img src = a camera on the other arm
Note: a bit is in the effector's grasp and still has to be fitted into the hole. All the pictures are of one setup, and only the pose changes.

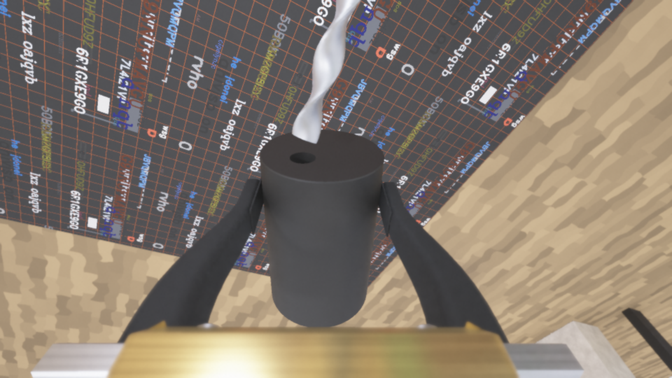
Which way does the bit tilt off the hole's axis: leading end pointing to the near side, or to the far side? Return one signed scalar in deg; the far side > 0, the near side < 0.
-9

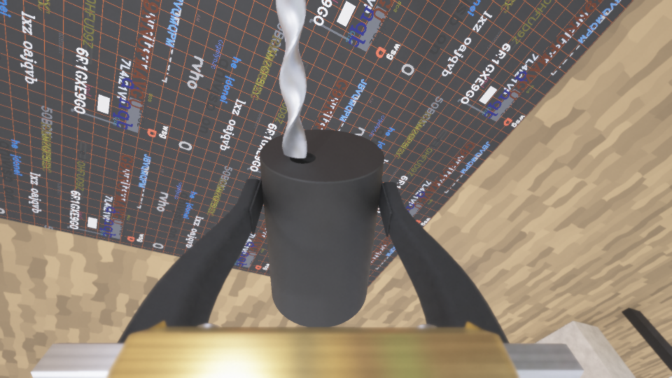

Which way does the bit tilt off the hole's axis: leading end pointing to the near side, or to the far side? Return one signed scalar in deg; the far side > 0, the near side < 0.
-3

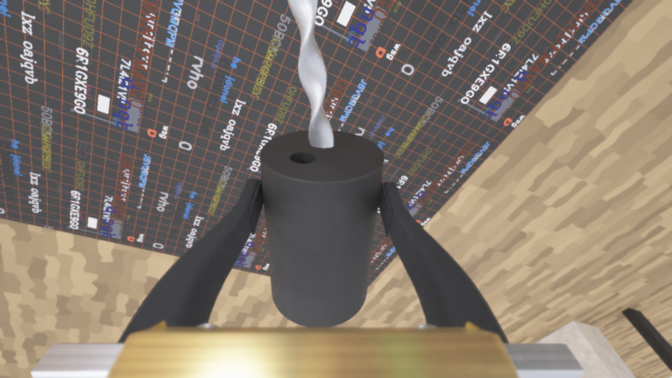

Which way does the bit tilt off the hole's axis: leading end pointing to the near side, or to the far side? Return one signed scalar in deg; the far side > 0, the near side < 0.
2

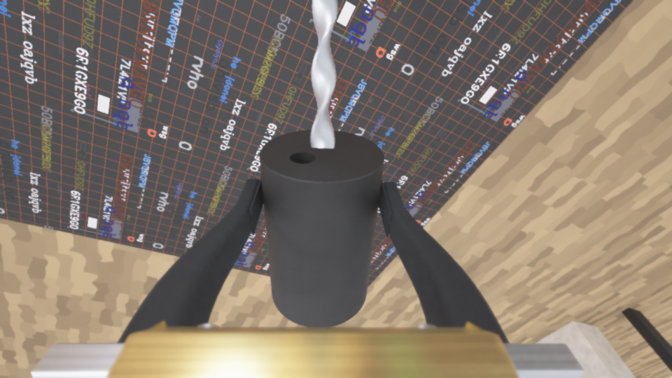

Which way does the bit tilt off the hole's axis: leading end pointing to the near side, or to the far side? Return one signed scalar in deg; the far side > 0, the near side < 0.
-21

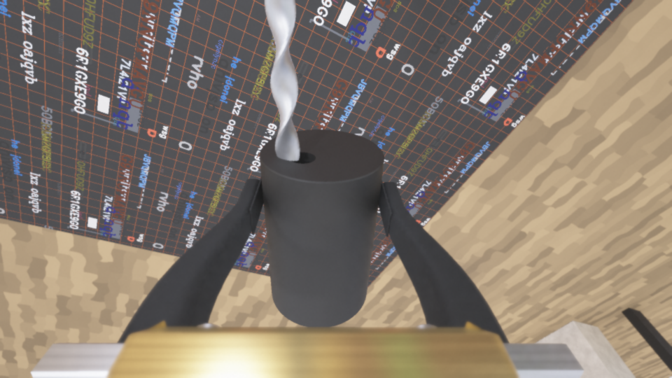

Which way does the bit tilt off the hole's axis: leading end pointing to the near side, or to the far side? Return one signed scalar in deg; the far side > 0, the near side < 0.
1

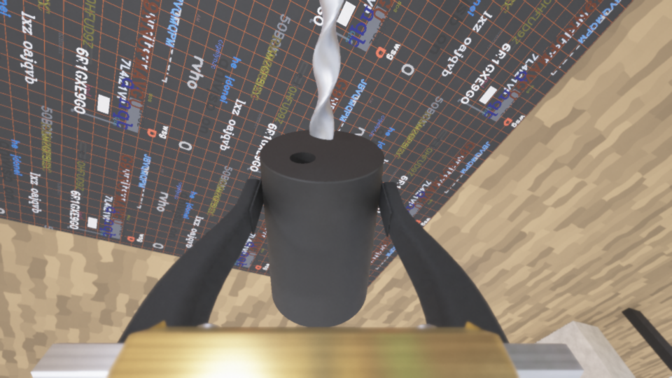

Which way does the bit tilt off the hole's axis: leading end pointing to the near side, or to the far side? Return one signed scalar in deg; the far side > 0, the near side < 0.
0

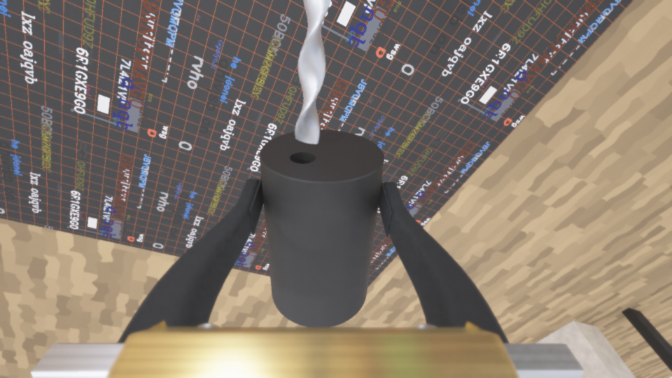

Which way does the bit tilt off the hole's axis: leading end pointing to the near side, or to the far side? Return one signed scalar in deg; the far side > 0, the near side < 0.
1

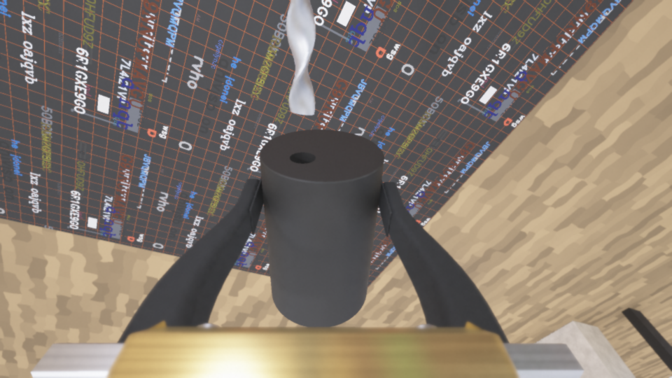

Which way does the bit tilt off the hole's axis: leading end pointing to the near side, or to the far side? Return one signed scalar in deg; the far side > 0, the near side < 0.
0
